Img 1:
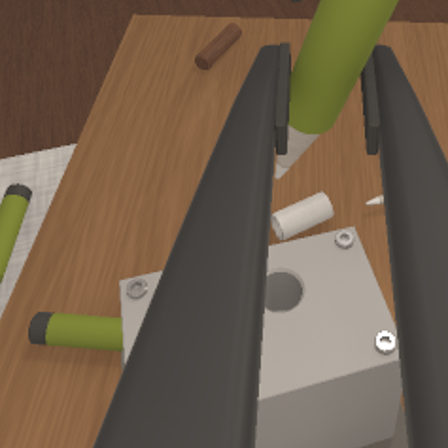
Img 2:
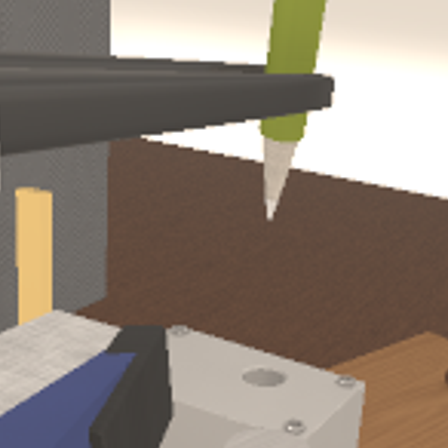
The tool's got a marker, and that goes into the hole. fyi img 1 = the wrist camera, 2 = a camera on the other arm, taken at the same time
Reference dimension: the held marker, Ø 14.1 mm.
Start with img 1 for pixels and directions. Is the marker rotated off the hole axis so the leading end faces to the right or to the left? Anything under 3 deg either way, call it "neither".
left
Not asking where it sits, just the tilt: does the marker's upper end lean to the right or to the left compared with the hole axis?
right
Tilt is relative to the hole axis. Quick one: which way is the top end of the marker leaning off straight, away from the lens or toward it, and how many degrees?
Toward the lens, 12°
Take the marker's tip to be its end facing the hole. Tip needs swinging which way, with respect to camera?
Toward the camera.
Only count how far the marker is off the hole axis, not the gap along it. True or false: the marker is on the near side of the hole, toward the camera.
True
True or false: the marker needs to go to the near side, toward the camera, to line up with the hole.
False
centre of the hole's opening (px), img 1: [279, 289]
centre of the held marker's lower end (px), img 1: [277, 176]
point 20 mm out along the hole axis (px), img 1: [279, 251]
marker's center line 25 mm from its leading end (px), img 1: [301, 125]
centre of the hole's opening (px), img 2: [263, 375]
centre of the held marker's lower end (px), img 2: [269, 217]
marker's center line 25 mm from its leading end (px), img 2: [278, 150]
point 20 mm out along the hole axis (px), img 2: [268, 323]
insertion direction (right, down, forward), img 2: [-0.12, 0.94, 0.33]
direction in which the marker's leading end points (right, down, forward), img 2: [-0.18, 0.78, 0.60]
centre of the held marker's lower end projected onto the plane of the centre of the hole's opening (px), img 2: [255, 379]
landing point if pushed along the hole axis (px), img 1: [280, 301]
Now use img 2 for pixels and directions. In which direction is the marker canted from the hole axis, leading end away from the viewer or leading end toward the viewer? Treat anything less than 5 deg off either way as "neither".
away
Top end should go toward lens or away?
away
